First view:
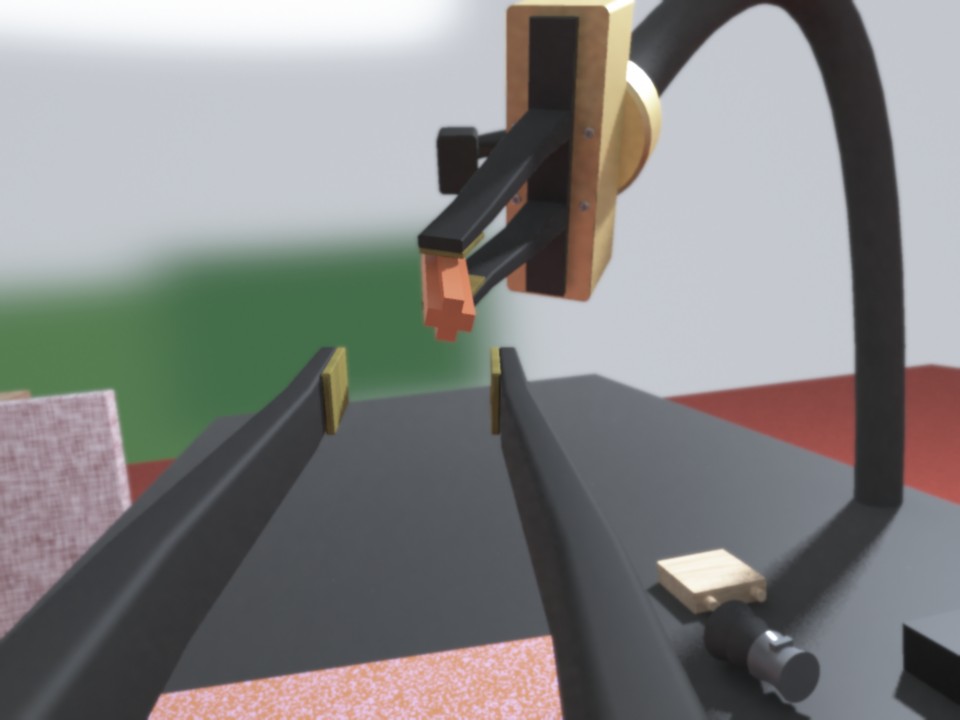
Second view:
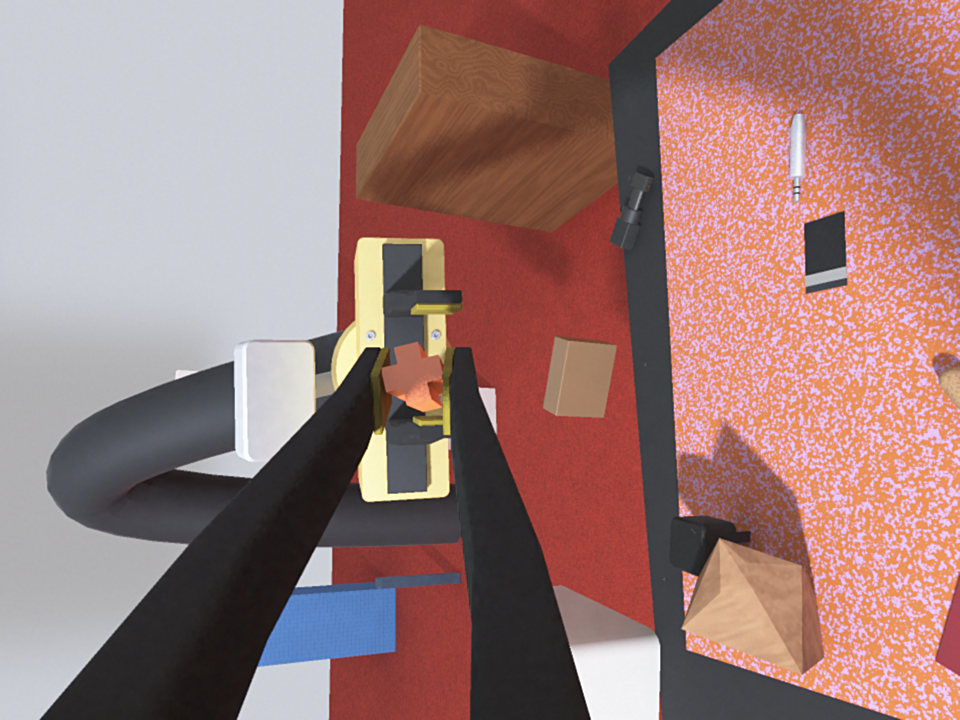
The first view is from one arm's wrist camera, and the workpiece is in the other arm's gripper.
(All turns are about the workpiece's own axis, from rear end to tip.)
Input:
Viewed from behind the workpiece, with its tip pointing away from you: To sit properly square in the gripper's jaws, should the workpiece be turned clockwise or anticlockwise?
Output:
Clockwise
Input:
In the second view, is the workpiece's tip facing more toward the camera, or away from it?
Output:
Away
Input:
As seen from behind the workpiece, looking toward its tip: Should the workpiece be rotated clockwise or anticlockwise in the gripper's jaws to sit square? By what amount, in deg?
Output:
14° clockwise
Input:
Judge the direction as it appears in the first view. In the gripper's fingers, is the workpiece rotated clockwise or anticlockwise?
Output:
Clockwise
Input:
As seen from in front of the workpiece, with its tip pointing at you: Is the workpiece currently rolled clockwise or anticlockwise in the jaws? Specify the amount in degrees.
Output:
14° clockwise
